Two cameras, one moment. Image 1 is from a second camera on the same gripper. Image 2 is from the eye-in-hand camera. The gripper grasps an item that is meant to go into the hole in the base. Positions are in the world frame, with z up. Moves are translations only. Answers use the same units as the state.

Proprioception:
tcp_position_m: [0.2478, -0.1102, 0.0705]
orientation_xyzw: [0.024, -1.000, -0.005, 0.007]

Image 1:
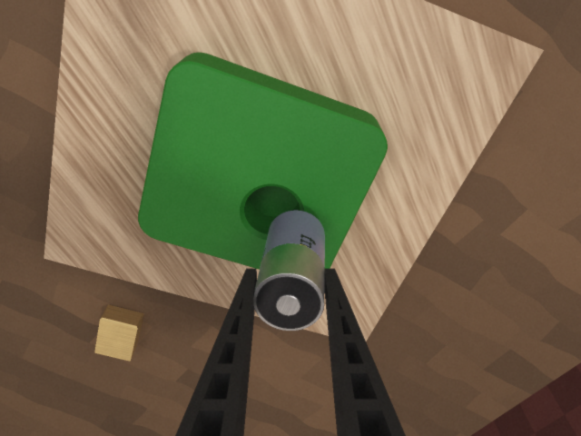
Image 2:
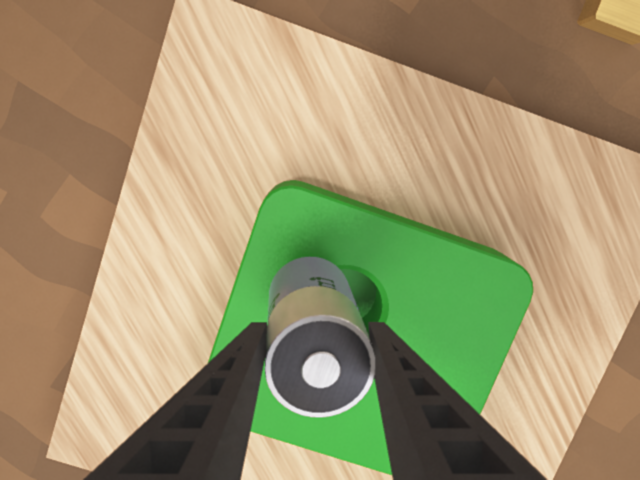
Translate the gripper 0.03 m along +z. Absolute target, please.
[0.2478, -0.1102, 0.1005]
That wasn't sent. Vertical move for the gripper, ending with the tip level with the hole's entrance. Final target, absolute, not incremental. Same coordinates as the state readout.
[0.2478, -0.1102, 0.0627]
